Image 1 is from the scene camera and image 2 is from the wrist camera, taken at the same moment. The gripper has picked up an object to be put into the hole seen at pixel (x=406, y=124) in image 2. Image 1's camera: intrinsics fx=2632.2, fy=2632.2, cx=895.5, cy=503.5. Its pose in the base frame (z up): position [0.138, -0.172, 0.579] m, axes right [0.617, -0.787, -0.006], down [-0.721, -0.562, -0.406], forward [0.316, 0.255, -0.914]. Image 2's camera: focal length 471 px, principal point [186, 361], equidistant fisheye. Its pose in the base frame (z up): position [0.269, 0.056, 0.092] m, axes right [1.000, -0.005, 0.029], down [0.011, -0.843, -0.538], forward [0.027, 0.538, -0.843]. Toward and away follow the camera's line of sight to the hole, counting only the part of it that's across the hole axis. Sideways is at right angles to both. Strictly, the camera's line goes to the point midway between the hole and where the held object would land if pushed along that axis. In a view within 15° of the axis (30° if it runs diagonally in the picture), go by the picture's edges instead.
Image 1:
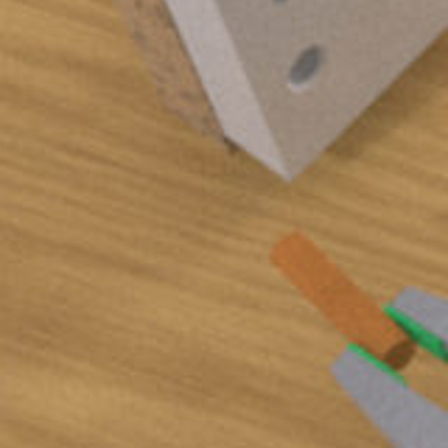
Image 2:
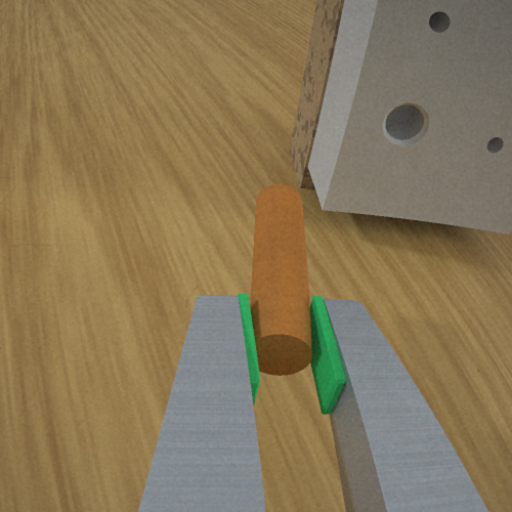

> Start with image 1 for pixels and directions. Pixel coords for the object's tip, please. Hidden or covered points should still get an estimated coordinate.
[287, 248]
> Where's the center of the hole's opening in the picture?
[308, 68]
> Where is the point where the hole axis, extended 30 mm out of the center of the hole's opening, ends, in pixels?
[399, 133]
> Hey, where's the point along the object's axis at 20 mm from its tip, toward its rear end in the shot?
[338, 298]
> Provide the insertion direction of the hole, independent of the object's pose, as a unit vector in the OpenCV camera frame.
[-0.79, -0.56, 0.25]
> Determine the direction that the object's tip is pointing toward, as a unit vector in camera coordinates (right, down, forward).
[-0.69, -0.63, 0.37]
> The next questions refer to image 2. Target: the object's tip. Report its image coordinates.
[279, 203]
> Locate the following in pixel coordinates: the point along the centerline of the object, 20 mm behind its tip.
[279, 261]
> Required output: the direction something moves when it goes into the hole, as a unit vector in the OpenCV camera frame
[-0.01, -0.84, 0.54]
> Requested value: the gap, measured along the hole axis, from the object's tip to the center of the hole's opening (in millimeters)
23
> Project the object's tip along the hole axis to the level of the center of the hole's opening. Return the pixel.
[265, 148]
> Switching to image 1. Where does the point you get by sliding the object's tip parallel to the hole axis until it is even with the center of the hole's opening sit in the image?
[217, 196]
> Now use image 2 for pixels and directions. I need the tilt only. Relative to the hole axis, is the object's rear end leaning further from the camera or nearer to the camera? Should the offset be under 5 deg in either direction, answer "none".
Nearer
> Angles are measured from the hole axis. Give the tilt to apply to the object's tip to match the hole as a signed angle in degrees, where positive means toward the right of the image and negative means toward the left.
-4°
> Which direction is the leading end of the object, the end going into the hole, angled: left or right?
right
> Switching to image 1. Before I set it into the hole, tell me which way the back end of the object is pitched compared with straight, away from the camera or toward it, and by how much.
Toward the camera by 7°
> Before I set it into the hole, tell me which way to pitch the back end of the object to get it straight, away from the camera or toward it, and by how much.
Away from the camera by 7°
